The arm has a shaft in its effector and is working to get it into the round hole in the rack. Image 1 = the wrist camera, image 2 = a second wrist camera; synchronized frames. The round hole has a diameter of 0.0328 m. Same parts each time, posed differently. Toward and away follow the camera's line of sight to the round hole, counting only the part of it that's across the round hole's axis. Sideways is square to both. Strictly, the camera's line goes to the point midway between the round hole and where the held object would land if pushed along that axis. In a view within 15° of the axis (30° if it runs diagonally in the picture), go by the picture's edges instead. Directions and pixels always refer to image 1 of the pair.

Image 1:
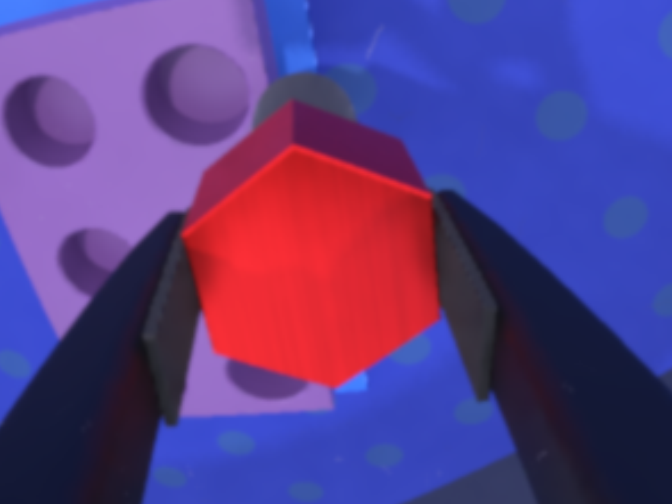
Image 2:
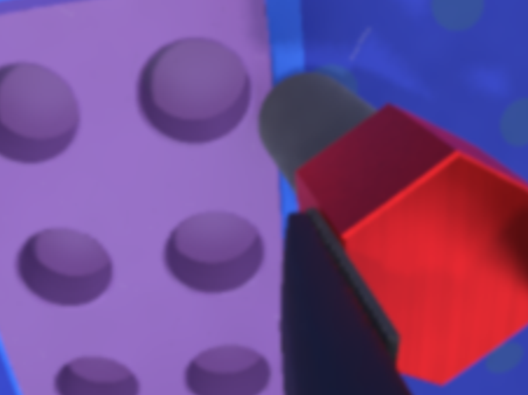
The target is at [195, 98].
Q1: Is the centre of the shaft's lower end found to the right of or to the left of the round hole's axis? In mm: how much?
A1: 32.7 mm right
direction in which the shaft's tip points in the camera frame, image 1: [-0.05, -0.44, 0.90]

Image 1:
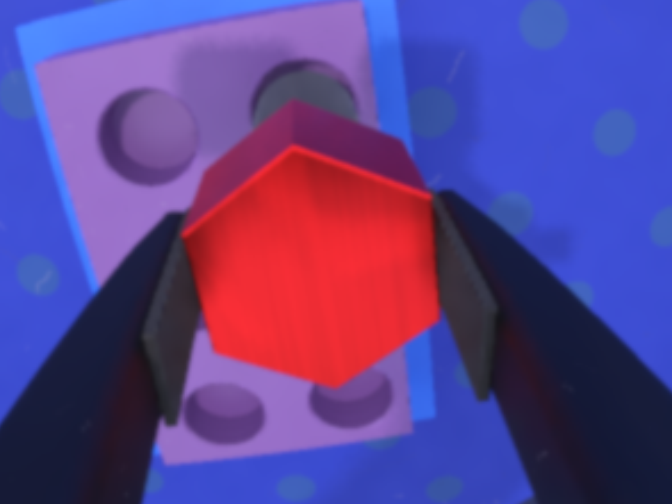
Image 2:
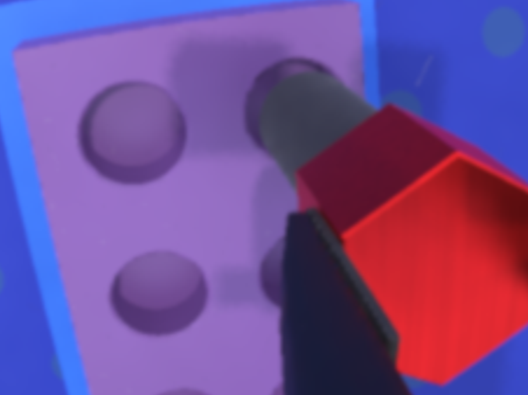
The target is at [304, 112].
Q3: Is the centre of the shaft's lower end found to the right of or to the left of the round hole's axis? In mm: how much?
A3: 0.0 mm
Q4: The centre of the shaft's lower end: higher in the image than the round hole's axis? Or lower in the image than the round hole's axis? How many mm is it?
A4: 0.9 mm higher
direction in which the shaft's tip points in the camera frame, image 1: [-0.05, -0.44, 0.89]

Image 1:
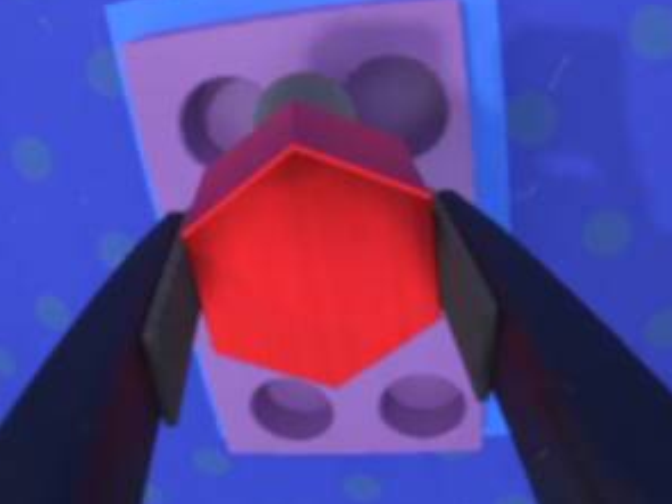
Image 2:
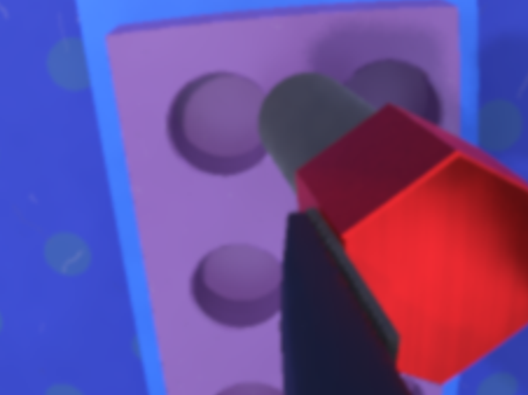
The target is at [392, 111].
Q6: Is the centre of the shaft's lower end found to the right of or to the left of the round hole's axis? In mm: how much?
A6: 23.2 mm left
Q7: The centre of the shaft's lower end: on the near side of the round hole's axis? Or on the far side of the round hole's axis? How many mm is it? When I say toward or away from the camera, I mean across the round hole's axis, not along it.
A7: 11.0 mm to the far side
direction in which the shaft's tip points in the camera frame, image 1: [-0.05, -0.44, 0.90]

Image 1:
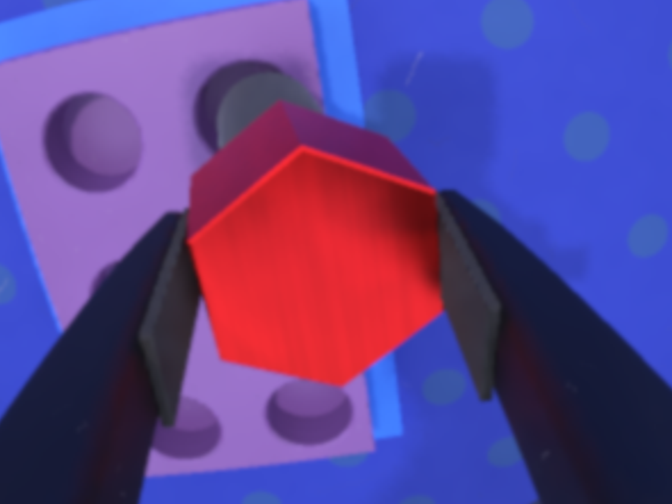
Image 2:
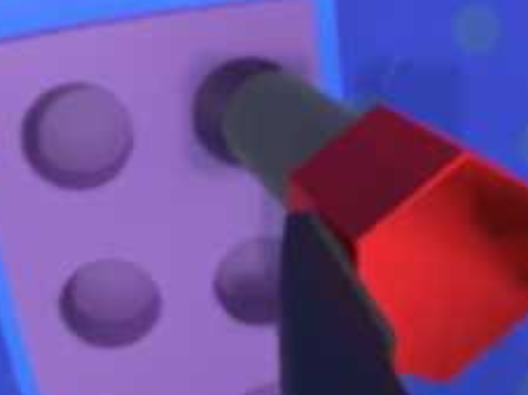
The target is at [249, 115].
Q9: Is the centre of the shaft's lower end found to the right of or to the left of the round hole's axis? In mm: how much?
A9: 5.9 mm right
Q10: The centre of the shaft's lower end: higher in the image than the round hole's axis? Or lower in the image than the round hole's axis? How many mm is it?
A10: 0.5 mm lower
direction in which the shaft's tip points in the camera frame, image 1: [-0.17, -0.44, 0.88]
